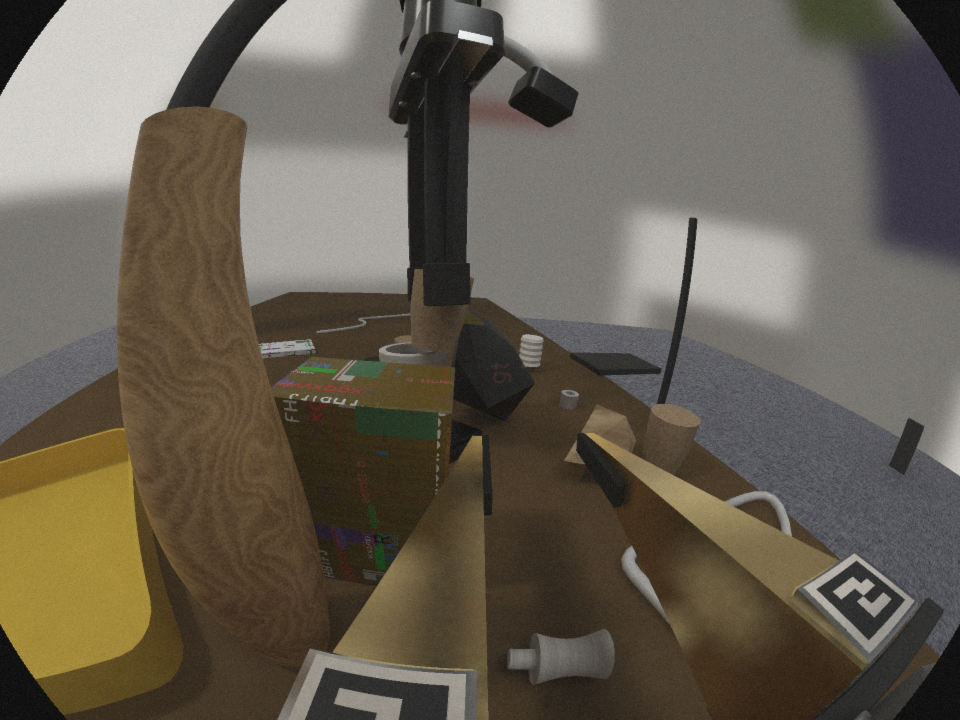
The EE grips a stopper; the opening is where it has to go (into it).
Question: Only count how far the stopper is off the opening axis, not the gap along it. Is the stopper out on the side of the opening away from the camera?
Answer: No
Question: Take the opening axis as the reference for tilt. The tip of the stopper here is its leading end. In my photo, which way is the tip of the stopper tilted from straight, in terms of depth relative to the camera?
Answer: Toward the camera
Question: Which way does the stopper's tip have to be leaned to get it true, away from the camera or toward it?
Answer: Away
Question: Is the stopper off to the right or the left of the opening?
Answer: It's off to the right.
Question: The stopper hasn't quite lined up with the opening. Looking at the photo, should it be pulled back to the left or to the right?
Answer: It should be pulled back to the left.
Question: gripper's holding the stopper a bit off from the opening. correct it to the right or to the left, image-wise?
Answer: to the left
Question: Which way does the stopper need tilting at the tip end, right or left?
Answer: Right
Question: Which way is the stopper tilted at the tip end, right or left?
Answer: Left
